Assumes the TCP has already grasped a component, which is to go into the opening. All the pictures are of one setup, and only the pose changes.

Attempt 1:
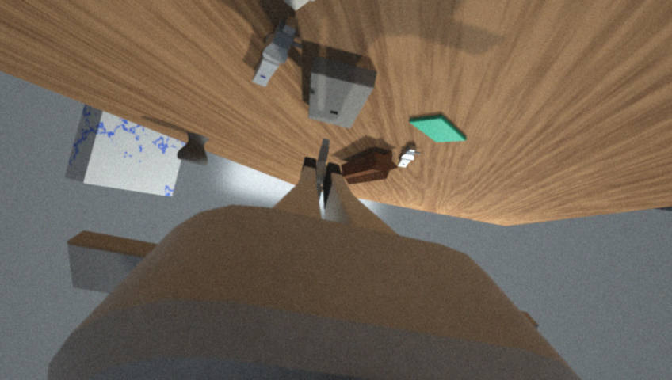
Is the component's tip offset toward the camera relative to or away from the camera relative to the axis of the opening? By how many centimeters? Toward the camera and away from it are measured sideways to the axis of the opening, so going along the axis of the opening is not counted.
0.0 cm
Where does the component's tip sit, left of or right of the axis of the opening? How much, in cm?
0.1 cm left
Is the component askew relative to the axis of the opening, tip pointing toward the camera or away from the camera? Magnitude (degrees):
8 degrees away
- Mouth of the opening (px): (333, 112)

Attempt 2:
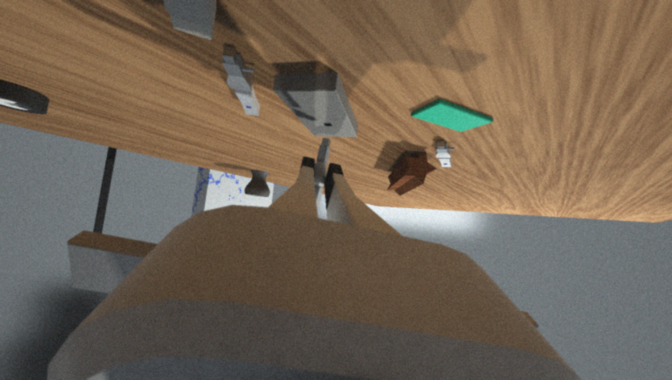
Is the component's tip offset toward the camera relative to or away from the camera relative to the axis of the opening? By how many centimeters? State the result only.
0.1 cm away
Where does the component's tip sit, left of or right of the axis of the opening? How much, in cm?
0.0 cm
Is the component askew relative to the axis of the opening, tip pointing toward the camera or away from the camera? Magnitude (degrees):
1 degree toward
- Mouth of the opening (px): (327, 124)

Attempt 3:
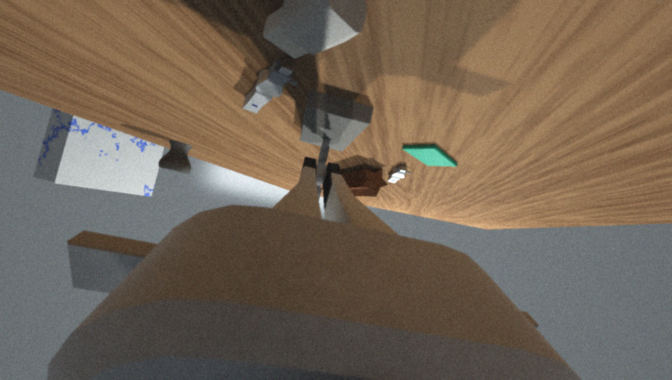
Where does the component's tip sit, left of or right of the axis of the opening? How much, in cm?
0.0 cm
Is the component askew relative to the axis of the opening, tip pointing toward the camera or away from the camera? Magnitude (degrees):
0 degrees
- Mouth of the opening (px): (326, 138)

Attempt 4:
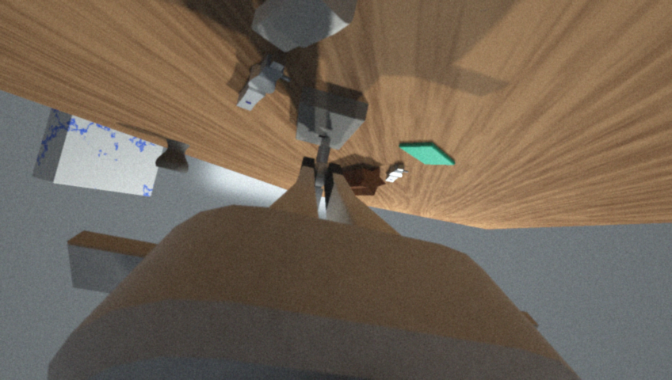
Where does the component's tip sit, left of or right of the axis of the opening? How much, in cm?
0.3 cm right
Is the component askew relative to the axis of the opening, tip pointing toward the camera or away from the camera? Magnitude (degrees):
5 degrees toward
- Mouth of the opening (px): (322, 136)

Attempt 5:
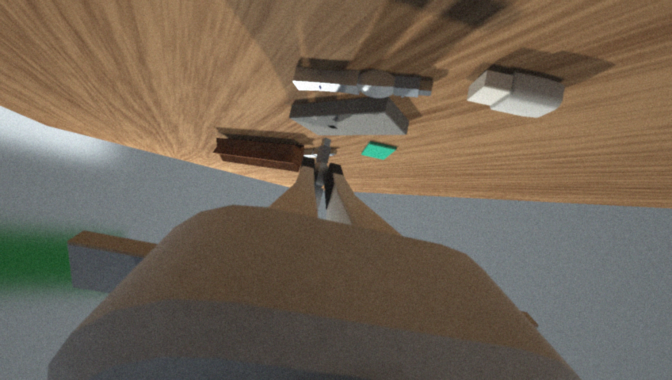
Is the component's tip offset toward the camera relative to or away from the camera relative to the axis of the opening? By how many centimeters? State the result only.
0.2 cm toward
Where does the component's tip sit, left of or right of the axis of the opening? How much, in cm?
0.2 cm left
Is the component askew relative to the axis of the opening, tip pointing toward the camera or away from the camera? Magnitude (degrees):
0 degrees
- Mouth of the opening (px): (332, 127)
